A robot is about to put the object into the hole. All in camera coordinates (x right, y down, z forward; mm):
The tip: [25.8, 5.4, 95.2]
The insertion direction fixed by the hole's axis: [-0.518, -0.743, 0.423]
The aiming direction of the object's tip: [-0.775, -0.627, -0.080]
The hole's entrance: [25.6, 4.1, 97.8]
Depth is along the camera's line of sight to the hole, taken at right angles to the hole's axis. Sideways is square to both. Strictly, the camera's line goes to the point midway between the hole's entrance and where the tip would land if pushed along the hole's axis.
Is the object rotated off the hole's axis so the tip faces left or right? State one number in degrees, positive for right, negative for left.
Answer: -10
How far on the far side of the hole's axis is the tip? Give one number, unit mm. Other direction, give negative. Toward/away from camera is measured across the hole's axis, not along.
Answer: -1.9
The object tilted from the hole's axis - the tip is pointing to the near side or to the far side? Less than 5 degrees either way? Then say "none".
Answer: Near side
